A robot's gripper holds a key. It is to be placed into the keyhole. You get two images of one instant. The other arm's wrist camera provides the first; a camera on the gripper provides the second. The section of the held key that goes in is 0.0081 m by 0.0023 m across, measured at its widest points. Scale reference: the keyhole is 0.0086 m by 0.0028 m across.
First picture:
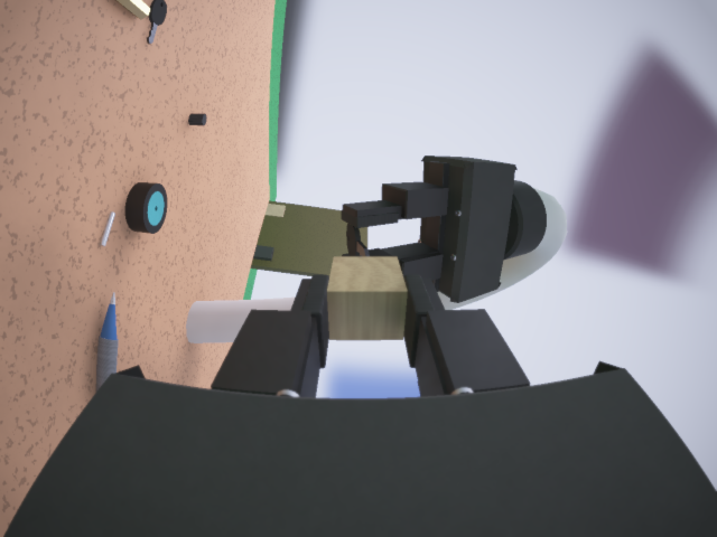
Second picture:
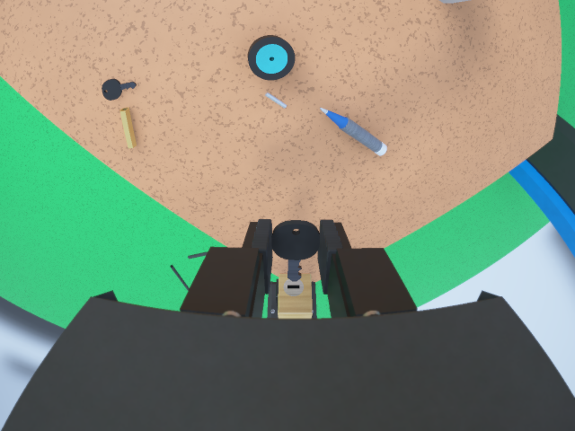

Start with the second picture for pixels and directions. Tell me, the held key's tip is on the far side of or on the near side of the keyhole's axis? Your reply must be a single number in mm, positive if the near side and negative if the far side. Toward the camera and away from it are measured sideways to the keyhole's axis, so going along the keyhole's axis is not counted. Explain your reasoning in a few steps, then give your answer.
The second picture: tip at (294, 279), keyhole at (293, 287)
The first picture: tip at (367, 257), keyhole at (356, 275)
Let g be the gap along the axis, d the offset away from the second picture's camera, and s the offset to the right in the second picture
s ≈ 0.4 mm
In the second picture it looks 4.3 mm out along the axis: 0.38 g + 0.92 d = 4.3
In the first picture it looks 10.8 mm out along the axis: 0.42 g - 0.04 d - 0.9 s = 10.8
Solving: g = 26.0 mm, d = -6.1 mm
Answer: 6.1

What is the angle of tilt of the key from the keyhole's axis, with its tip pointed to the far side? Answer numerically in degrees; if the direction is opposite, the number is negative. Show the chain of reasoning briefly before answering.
Tip at (294, 279)
30 mm back along its center line: (295, 242)
If it were straight, that would be at (295, 255)
The difference has a component of 14.0 px to the far side
At about 1.68 px/mm, that's 14.0 / 1.68 = 8.3 mm
Its rear end leans asin(8.3 / 30) = 16° that way, so its tip points to the near side
Answer: -16
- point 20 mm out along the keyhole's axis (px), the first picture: (356, 260)
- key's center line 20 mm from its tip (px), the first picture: (357, 246)
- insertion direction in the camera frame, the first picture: [0.00, 0.40, -0.91]
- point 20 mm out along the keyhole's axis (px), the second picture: (294, 274)
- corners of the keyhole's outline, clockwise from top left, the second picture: (287, 285), (299, 285), (299, 288), (287, 288)
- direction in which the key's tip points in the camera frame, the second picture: [0.00, 0.82, 0.58]
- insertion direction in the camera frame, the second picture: [0.01, 0.62, 0.78]
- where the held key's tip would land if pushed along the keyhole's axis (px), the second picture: (293, 294)
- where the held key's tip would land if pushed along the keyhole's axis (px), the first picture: (368, 276)

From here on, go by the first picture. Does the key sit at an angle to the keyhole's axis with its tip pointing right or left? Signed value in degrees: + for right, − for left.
16
